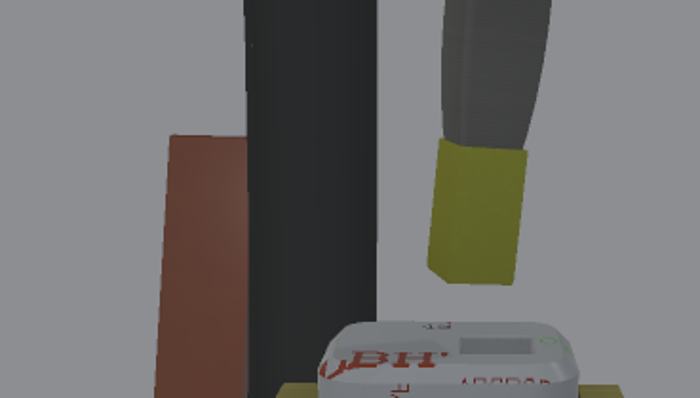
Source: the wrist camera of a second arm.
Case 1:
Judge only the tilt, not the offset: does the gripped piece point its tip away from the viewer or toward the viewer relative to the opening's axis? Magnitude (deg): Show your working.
If it were straight, the gripped piece would be seen about 79° from end-on
It's seen about 78° from end-on
Its tail end leans 79 - 78 = 1° toward the viewer, so its tip points away from the viewer
Answer: away, 1°

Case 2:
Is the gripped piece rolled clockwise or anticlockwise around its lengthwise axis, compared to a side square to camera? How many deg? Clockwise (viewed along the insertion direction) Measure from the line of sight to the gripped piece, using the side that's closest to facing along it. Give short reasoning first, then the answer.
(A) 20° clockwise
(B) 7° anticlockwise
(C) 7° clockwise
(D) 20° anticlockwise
Across its tip, its midline runs from (437, 275) to (499, 277)
Square to the camera, that would run from (436, 273) to (501, 280)
So it's rolled about 20° anticlockwise
Answer: D

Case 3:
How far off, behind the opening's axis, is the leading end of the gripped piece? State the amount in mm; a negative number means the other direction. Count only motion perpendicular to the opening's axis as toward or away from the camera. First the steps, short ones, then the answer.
Tip at (469, 276), opening at (497, 344)
Gap along the axis ≈ 9.5 mm
Pushed straight in, it lands at (469, 343)
Its miss has a component of 0.3 px away from the viewer
Scale that way ≈ 1.82 px/mm
Offset = 0.3 / 1.82 = 0.2 mm
Answer: 0.2

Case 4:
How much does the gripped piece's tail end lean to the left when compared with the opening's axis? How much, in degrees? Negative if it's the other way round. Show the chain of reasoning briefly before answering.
Tip at (469, 276)
30 mm back along its center line: (491, 59)
If it were straight, that would be at (468, 58)
The difference has a component of 23.0 px to the right
At about 7.42 px/mm, that's 23.0 / 7.42 = 3.1 mm
Its tail end leans asin(3.1 / 30) = 6° that way, so its tip points to the left
Answer: -6

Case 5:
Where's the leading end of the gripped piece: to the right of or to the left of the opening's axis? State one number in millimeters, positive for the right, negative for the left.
-3.9

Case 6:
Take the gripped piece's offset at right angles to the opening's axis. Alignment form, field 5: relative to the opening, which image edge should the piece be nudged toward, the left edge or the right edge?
Right edge

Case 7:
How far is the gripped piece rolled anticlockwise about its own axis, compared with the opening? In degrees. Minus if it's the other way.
19
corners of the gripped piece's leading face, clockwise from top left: (428, 268), (488, 270), (511, 285), (447, 283)
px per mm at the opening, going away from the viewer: 1.8
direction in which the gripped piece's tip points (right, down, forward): [-0.10, 0.99, 0.14]
